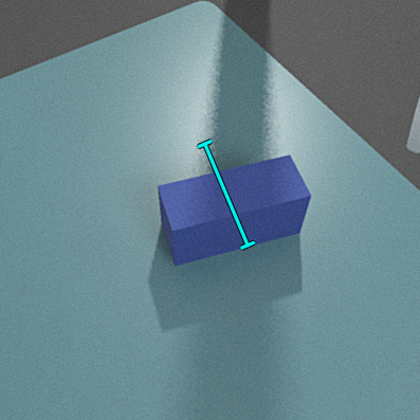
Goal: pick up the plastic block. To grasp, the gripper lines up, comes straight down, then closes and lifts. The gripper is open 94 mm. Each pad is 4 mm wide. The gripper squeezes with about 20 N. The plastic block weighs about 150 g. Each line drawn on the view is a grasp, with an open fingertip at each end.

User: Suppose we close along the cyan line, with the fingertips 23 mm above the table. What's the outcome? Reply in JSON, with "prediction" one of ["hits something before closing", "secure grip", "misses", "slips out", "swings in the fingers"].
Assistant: {"prediction": "secure grip"}
